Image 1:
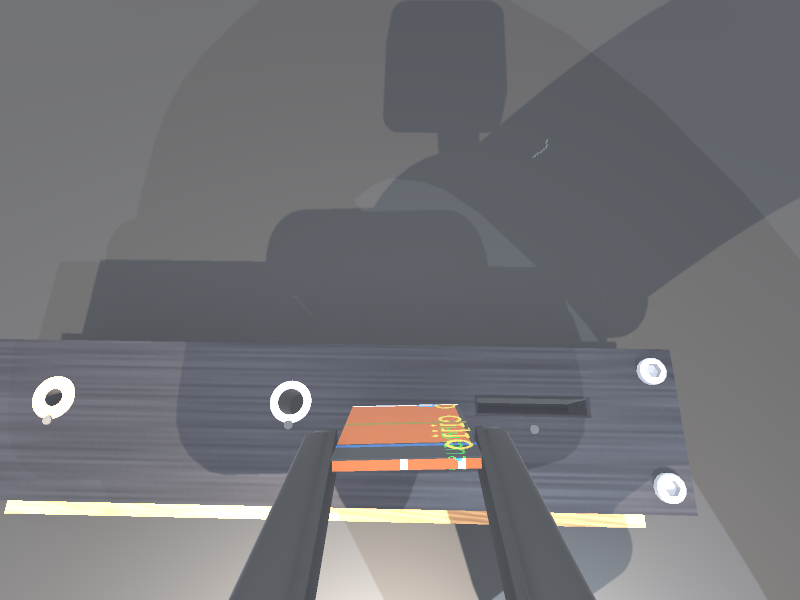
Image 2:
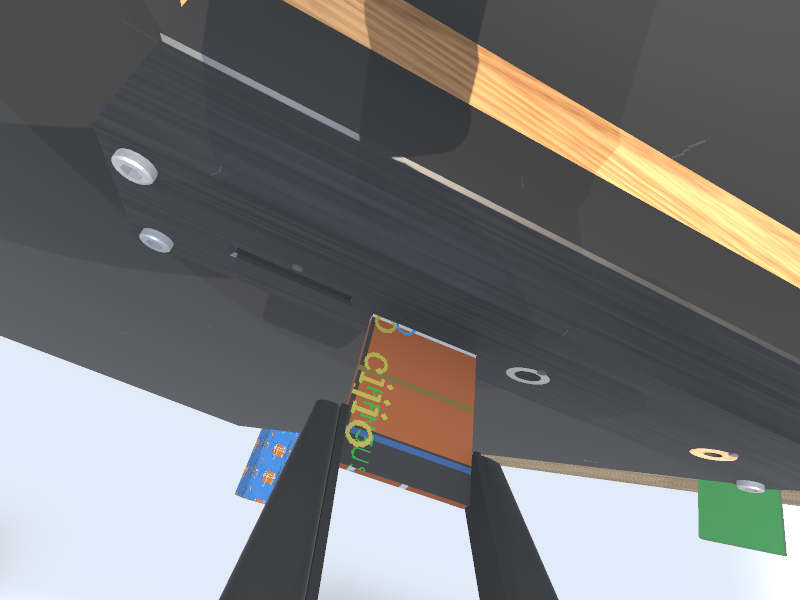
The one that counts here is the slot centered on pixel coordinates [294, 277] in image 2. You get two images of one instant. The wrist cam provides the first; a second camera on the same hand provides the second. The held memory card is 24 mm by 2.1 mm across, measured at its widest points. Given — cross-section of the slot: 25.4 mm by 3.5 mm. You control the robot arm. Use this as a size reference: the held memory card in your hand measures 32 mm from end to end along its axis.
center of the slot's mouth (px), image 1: (532, 406)
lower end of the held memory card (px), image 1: (405, 409)
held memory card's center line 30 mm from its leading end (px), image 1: (406, 459)
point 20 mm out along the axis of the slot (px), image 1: (560, 397)
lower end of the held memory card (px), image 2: (423, 336)
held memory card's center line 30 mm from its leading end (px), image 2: (402, 473)
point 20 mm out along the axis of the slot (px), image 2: (253, 368)
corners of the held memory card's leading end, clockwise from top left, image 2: (373, 312), (476, 354), (471, 359), (370, 318)
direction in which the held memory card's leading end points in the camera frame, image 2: [0.15, -0.69, 0.70]
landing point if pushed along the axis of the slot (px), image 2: (425, 330)
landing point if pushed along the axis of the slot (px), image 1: (405, 409)

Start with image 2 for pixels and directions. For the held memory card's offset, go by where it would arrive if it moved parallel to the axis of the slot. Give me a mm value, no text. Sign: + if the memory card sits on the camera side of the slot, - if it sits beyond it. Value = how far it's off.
-3

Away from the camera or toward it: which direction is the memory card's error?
Away from the camera.

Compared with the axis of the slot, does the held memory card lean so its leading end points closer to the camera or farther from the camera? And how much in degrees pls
farther, 20°

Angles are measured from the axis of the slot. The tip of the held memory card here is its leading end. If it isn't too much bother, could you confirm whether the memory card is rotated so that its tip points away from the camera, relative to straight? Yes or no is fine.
Yes

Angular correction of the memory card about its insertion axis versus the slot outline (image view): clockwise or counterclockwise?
clockwise

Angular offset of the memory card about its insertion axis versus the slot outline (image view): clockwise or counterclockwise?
counterclockwise
